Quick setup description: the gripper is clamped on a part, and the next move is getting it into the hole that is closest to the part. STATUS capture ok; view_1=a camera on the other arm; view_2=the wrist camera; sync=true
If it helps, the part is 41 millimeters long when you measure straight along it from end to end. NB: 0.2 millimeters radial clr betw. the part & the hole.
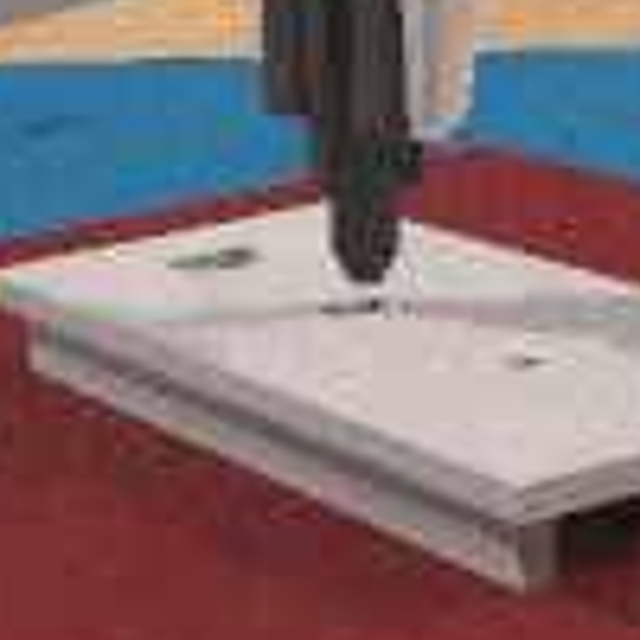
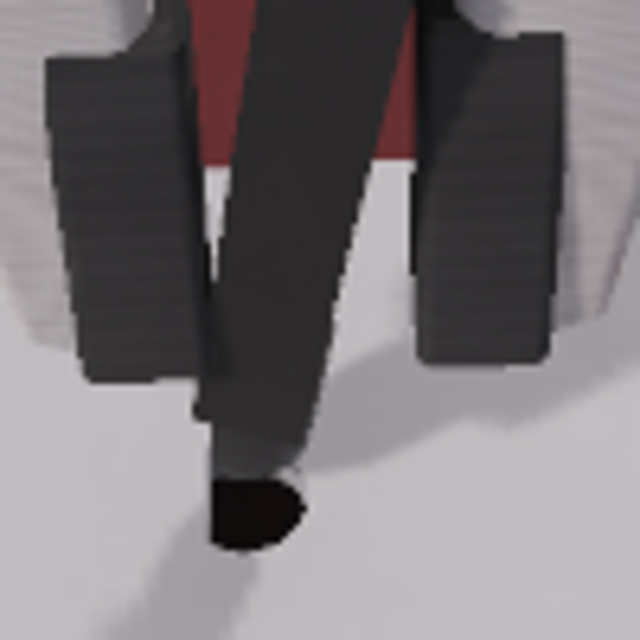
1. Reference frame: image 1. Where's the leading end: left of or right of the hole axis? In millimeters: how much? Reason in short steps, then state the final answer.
Leading end at [366, 280], hole at [355, 306]
Gap along the axis ≈ 2.1 mm
Pushed straight in, it lands at [367, 303]
Its miss has a component of 12.8 px right
Scale that way ≈ 11.91 px/mm
Offset = 12.8 / 11.91 = 1.1 mm
Answer: Right, 1.1 mm
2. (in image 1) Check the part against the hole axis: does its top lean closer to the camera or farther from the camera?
Closer
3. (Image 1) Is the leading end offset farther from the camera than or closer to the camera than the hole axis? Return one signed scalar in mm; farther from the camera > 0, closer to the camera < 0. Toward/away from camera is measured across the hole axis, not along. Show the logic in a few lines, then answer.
Image 1: leading end at [366, 280], hole at [355, 306]
Image 2: leading end at [244, 455], hole at [245, 497]
Let g be the gap along the axis, d the offset away from image 1's camera, and s the offset to the right in image 1
s ≈ 1.1 mm
In image 1 it looks 2.1 mm out along the axis: 0.97 g + 0.25 d = 2.1
In image 2 it looks 0.1 mm across the axis (right is positive): -0.84 d + 0.54 s = 0.1
Solving: g = 2.0 mm, d = 0.6 mm
Answer: 0.6
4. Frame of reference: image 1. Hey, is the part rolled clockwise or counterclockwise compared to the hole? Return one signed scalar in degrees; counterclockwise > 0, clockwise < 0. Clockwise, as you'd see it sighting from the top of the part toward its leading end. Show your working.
Across its leading end, its midline runs from [349, 281] to [382, 278]
Matched to the hole, that would run from [351, 283] to [380, 276]
So it's rolled about 14° clockwise
Answer: -14
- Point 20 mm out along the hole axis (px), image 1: [336, 71]
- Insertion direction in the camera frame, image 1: [0.08, 0.96, 0.25]
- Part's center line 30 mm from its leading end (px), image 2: [323, 75]
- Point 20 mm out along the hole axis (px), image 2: [226, 267]
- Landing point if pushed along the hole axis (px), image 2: [246, 476]
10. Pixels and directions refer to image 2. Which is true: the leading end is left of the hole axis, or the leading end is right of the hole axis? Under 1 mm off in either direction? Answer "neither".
neither
